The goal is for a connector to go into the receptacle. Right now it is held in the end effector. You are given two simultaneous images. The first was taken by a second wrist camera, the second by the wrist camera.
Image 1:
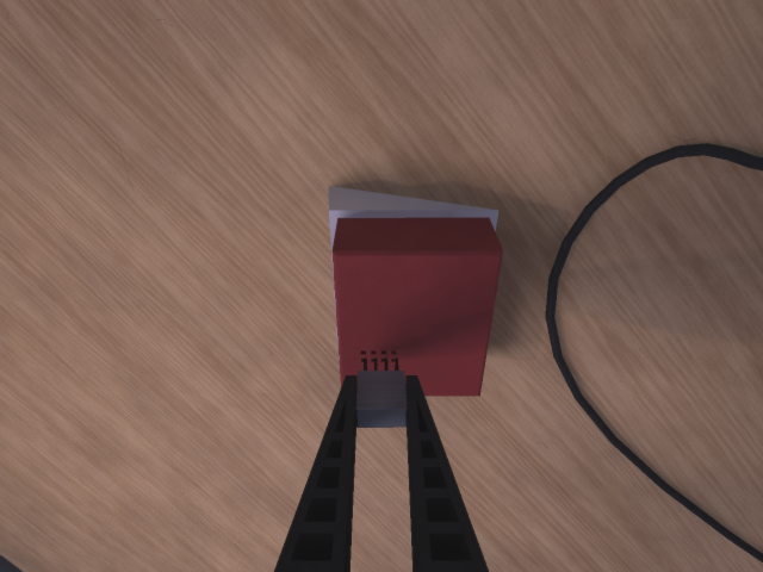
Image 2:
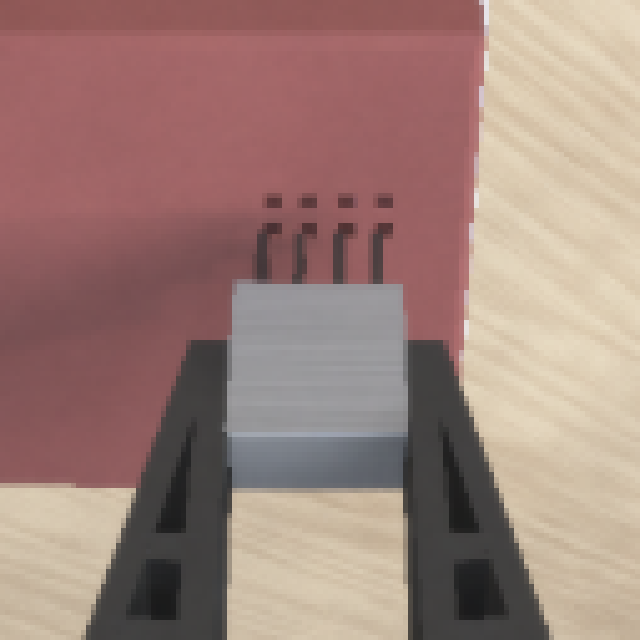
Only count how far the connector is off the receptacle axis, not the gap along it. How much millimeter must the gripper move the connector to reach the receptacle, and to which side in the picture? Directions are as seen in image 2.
0.7 mm to the right
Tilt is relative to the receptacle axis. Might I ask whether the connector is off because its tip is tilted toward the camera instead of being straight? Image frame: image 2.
Yes
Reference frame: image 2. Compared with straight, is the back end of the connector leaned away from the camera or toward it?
Away from the camera
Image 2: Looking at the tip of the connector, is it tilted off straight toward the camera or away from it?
Toward
